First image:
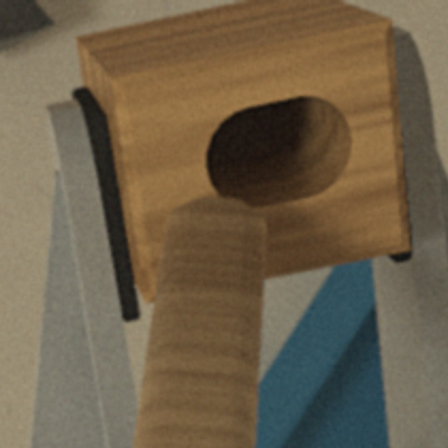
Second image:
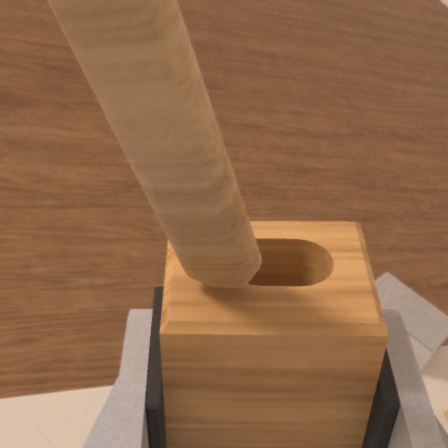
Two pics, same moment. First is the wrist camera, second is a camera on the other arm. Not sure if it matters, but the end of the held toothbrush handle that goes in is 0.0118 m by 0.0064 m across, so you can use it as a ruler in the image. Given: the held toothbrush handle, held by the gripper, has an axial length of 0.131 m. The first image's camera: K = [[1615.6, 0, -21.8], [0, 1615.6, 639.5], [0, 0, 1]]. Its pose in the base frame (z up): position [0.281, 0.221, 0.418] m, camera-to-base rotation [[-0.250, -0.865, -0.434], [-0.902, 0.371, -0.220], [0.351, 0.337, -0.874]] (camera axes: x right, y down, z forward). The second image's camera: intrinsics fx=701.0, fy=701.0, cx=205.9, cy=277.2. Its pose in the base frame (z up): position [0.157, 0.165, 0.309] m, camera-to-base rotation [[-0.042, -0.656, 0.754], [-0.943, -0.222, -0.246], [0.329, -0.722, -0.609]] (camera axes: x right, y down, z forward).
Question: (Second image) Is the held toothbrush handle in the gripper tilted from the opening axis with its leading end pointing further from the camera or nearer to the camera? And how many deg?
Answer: 16.8° further
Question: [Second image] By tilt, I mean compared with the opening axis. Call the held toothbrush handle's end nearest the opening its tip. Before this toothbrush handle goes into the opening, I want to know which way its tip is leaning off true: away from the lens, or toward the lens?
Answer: Away from the lens
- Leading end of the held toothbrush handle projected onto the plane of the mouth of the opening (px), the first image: [215, 210]
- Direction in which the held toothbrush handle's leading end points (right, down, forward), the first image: [0.16, -0.69, 0.71]
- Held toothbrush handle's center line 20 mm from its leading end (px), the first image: [208, 304]
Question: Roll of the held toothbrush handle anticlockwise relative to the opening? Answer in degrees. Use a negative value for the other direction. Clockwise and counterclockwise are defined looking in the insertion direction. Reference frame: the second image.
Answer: -11.6
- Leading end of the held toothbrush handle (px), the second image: [227, 276]
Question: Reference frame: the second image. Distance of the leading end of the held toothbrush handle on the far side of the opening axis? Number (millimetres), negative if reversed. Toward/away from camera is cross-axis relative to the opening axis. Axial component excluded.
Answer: -5.6
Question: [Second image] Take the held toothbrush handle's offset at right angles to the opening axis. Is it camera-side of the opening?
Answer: Yes.
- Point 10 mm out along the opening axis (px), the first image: [297, 168]
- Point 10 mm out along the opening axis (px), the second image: [283, 208]
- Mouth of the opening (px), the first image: [278, 153]
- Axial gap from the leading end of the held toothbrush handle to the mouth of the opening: 1.1 mm
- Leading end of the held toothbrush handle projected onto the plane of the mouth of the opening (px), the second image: [227, 282]
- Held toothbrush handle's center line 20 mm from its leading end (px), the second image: [192, 192]
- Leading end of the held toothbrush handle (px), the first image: [217, 212]
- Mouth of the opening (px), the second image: [279, 261]
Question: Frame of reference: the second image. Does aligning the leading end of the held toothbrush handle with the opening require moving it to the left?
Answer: No
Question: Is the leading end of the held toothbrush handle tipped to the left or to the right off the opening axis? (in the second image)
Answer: Right
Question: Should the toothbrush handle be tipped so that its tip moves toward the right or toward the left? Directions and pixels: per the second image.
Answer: Its tip should move toward the left.
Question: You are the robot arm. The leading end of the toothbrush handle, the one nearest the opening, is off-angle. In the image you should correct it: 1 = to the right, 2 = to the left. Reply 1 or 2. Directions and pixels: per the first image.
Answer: 2
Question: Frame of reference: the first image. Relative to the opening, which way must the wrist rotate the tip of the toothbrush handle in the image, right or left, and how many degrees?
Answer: Left, 10.8 degrees
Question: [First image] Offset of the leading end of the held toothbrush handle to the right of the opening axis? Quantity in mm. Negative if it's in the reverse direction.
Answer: -6.9
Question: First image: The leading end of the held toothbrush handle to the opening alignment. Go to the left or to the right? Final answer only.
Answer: Right
